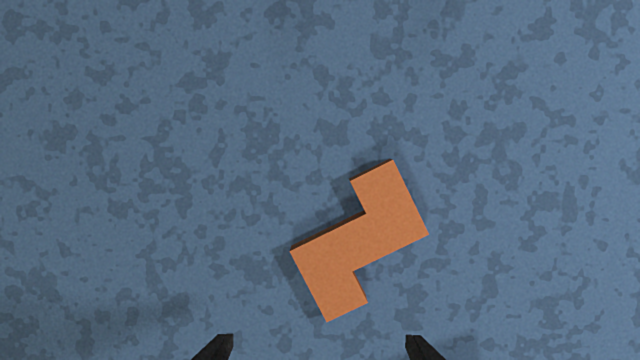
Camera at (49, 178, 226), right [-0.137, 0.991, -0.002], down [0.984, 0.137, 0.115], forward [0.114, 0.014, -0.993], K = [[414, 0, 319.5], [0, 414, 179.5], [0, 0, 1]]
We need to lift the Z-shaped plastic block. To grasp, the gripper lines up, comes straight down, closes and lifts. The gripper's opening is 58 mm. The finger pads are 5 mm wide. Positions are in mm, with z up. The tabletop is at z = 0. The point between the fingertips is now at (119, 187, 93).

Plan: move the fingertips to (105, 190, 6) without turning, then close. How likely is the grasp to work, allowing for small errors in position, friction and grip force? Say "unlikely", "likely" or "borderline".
unlikely

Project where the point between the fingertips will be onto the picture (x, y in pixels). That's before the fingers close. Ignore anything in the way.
(329, 237)

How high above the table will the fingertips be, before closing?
6 mm
